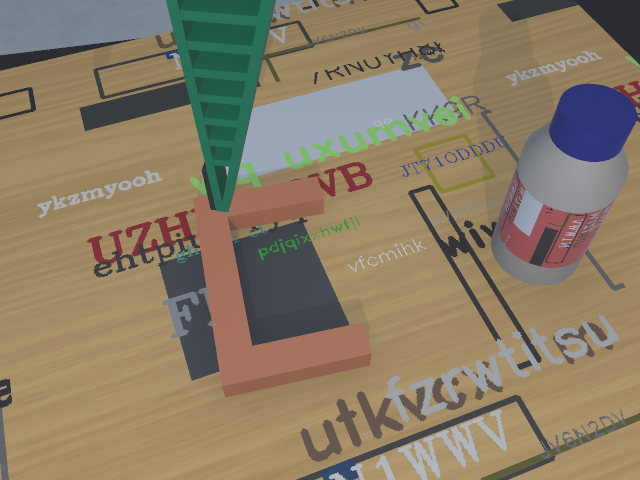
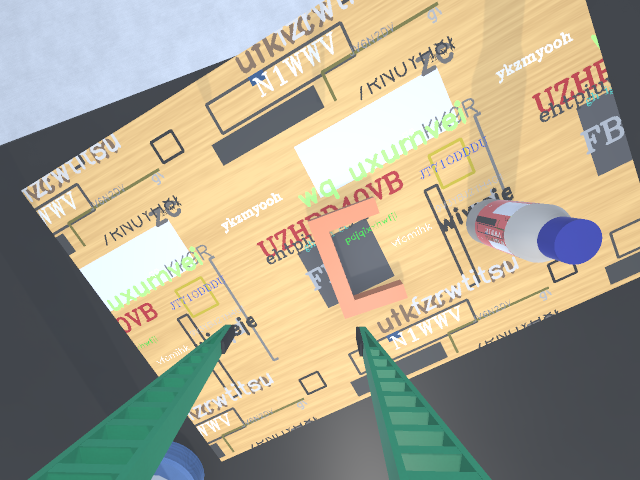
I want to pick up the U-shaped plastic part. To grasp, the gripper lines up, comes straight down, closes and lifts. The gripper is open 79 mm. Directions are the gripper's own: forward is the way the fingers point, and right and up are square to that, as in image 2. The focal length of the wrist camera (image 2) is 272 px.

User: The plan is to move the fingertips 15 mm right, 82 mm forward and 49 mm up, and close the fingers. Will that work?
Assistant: Yes.

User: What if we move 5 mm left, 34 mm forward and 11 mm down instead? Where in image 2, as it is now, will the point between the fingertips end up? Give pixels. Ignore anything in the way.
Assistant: (293, 321)

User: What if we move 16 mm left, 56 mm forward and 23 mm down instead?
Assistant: (283, 320)

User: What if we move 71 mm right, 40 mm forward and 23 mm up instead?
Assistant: (392, 277)

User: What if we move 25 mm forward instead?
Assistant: (298, 313)
